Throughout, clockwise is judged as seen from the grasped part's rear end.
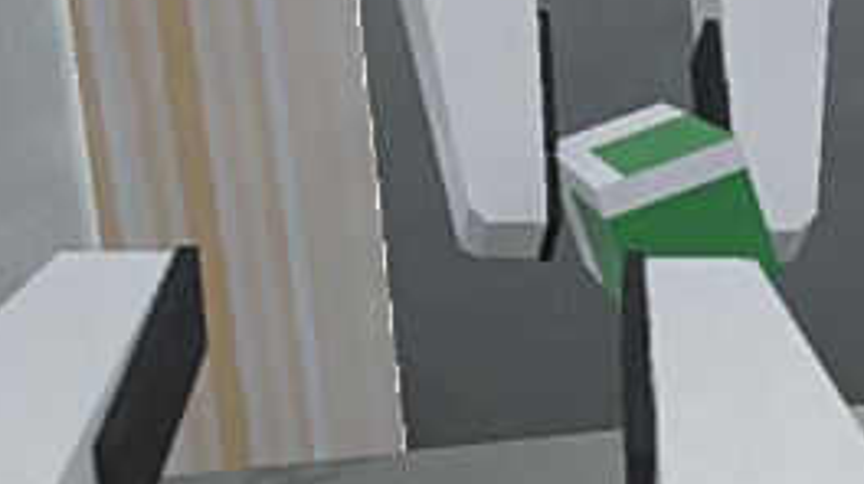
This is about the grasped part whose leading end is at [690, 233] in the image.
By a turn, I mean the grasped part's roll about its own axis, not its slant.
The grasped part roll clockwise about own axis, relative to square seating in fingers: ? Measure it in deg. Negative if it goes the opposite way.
22
